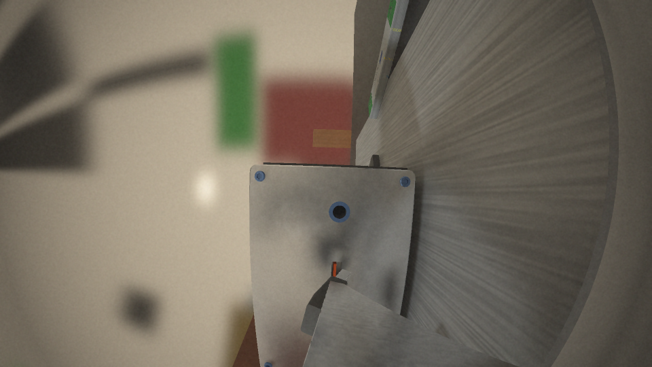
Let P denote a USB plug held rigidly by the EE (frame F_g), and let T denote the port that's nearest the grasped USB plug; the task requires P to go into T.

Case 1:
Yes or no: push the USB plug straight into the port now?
No. Swing the USB plug's back end 18.8° right and 4.2° away from the camera, pivoting on its tip. Roll it 12.1° counterclockwise, as seen from its back end. Shift the USB plug 3 mm left. Then push it straight in.
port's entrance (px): (336, 273)
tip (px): (343, 281)
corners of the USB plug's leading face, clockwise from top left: (342, 268), (351, 271), (344, 294), (335, 290)
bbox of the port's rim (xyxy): [330, 261, 342, 285]
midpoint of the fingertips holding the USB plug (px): (328, 308)
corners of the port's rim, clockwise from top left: (331, 261), (342, 261), (341, 285), (330, 284)
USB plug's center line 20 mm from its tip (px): (328, 300)
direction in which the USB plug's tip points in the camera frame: [0.34, 0.00, 0.94]
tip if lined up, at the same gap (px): (336, 281)
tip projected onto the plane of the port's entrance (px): (342, 273)
